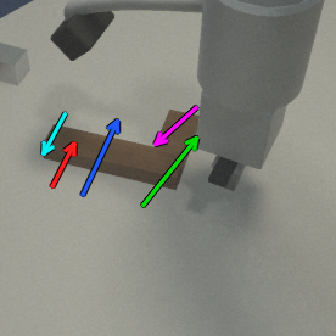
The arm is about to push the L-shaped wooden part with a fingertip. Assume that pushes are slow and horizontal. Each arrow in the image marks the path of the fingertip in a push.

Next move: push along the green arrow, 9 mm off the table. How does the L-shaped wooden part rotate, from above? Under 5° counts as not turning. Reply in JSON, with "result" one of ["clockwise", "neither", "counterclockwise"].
{"result": "counterclockwise"}
